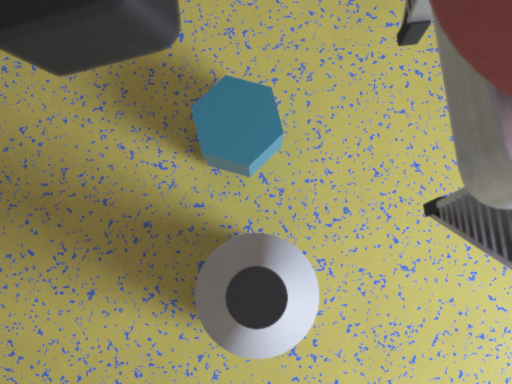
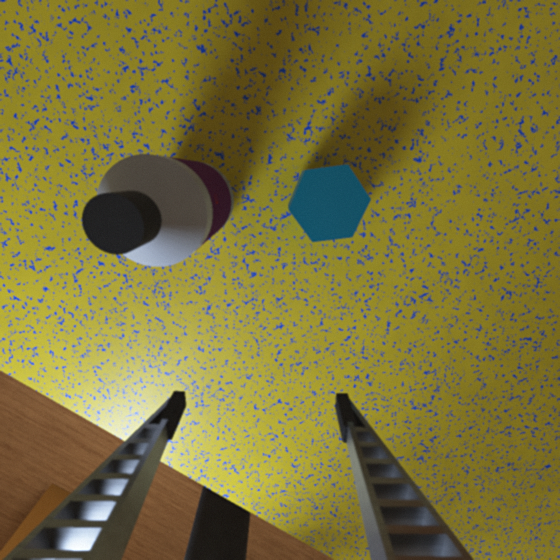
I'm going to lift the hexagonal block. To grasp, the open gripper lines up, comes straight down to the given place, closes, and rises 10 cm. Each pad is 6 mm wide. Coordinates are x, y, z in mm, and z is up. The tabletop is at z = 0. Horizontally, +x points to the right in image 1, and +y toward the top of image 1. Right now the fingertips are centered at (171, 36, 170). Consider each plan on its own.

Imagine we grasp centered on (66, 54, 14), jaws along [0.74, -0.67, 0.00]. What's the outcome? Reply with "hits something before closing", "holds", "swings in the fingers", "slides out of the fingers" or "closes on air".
slides out of the fingers

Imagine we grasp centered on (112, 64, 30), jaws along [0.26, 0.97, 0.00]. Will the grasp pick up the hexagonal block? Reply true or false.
false

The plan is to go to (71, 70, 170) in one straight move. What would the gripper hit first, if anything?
Nothing

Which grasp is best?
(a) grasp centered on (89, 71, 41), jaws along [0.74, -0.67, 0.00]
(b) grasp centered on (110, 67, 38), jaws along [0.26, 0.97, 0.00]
(a)

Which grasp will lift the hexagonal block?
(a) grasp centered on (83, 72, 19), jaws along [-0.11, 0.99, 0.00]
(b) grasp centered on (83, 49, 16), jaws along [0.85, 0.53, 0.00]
(a)

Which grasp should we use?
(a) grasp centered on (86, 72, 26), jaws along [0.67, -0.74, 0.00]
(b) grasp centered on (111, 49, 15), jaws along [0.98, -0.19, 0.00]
(a)

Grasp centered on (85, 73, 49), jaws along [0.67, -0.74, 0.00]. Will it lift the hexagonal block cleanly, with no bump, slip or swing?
No

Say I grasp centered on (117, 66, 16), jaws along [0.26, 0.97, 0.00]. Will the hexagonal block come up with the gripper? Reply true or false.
false

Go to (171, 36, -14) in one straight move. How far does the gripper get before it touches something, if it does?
About 171 mm

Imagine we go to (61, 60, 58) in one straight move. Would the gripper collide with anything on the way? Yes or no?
No
